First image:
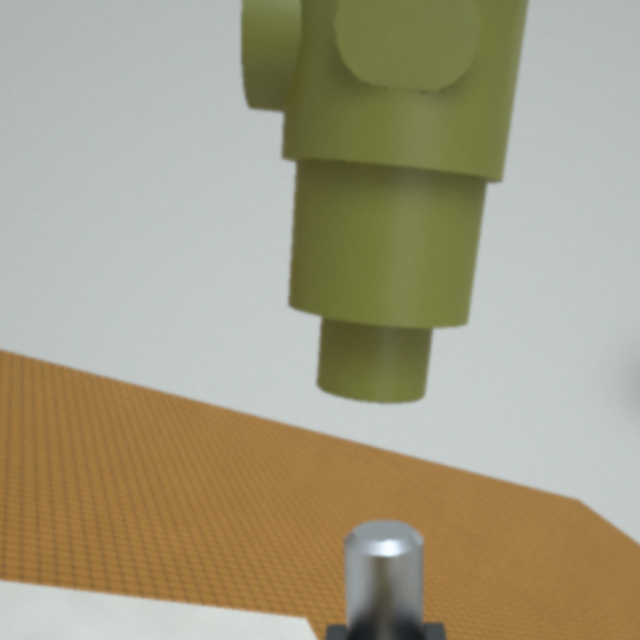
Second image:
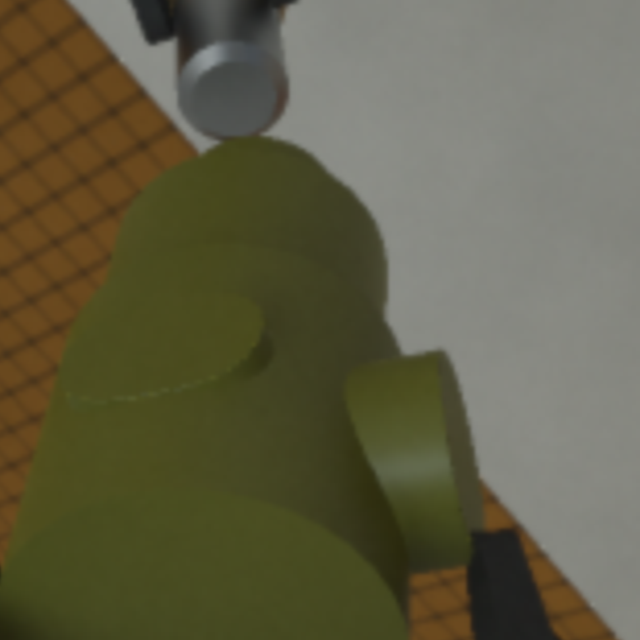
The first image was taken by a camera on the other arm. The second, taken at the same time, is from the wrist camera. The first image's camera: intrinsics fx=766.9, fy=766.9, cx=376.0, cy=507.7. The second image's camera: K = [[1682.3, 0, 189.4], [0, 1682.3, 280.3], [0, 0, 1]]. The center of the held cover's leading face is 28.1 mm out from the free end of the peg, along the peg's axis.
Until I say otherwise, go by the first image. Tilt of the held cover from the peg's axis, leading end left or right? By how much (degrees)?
7 degrees left
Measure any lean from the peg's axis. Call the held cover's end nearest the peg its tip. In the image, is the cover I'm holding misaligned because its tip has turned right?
No
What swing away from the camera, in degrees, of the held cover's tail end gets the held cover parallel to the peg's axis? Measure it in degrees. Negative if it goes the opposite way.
2
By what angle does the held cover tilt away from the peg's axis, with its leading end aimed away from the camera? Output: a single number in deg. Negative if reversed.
2
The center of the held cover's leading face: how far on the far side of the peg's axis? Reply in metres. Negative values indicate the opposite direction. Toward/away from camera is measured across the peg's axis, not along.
0.0011
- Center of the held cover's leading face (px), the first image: (370, 390)
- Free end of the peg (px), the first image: (383, 530)
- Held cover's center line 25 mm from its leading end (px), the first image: (384, 251)
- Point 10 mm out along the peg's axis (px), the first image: (382, 482)
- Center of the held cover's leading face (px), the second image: (258, 206)
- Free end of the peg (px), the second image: (233, 99)
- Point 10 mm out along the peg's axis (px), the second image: (236, 133)
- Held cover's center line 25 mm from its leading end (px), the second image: (243, 319)
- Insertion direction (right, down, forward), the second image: [-0.02, -0.56, 0.83]
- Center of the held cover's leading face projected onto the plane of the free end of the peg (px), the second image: (247, 102)
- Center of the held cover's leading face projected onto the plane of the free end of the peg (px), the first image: (374, 528)
